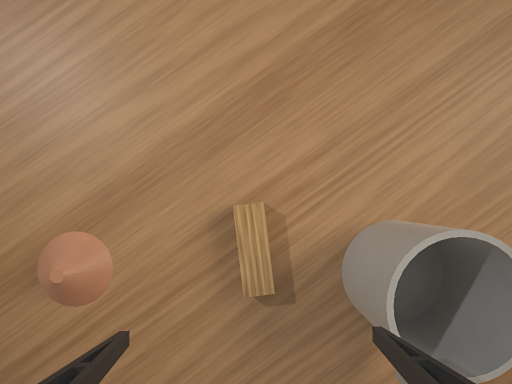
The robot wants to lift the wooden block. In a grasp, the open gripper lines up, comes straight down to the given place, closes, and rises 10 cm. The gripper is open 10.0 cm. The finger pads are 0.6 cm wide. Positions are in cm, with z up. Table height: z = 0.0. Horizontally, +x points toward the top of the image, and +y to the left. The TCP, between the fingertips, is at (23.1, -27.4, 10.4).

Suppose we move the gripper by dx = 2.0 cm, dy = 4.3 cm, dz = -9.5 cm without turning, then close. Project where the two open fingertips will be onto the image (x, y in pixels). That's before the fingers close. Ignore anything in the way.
(116, 252) and (261, 250)

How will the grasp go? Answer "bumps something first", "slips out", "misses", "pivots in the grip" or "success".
bumps something first

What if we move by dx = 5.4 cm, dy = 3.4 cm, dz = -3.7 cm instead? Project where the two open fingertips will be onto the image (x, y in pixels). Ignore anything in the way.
(89, 204) and (281, 202)

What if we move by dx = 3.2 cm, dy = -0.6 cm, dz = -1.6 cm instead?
(155, 253) and (371, 250)
